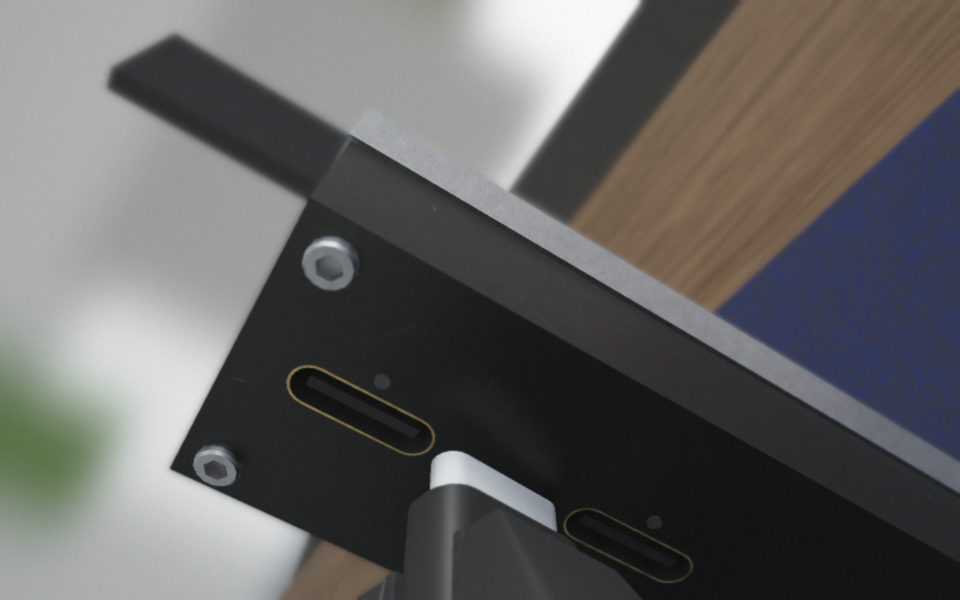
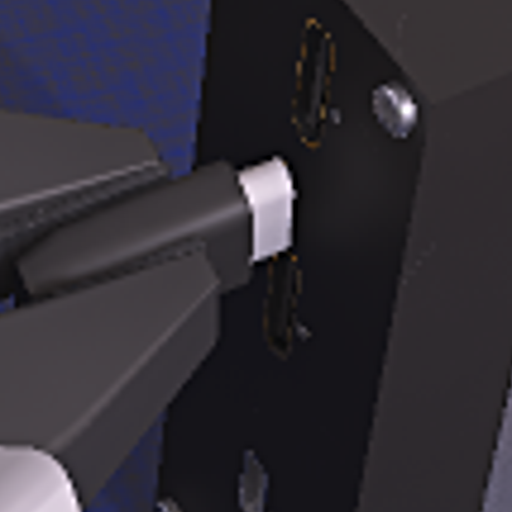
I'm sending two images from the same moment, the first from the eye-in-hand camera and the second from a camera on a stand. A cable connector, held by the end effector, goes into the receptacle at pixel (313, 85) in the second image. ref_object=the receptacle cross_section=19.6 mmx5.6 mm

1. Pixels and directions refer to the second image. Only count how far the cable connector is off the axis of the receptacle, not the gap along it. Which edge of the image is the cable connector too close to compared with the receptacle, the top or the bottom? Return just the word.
bottom
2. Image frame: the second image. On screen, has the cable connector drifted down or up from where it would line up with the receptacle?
Down
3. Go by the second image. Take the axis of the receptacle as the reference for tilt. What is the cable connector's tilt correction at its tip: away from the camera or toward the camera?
The tip needs 12° away from the camera.
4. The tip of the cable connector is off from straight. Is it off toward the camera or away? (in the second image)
toward
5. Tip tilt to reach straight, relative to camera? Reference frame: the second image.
12° away from the camera.
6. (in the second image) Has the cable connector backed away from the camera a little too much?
Yes
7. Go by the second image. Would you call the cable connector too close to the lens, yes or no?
No
